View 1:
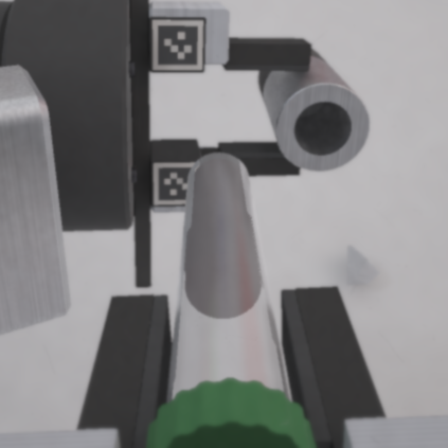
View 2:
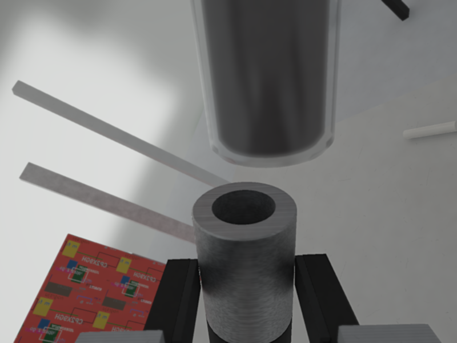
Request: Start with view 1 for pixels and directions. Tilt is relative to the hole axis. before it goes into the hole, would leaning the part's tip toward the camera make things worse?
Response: no

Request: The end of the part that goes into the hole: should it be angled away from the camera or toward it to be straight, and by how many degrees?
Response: Toward the camera, 2.3°

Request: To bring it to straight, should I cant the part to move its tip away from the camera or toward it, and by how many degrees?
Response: Tip toward the camera, 2.3°

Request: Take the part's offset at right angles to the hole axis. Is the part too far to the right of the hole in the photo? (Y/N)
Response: N

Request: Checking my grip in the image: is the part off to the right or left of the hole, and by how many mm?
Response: Left, 31.8 mm

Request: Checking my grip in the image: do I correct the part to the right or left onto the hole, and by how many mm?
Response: Right, 31.8 mm
